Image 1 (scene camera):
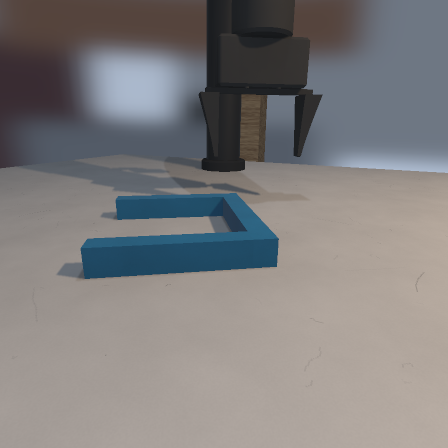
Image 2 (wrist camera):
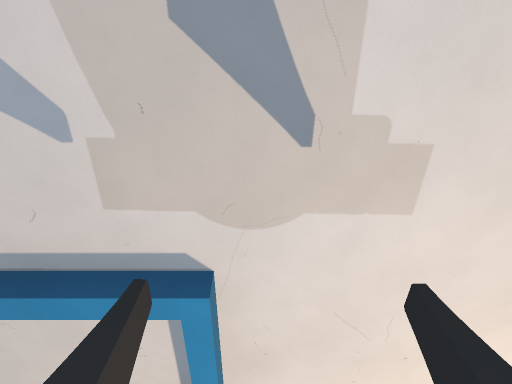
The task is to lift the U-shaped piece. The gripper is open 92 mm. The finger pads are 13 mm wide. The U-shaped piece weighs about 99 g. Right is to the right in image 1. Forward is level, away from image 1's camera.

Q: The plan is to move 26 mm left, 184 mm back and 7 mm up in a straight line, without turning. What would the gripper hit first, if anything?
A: Nothing
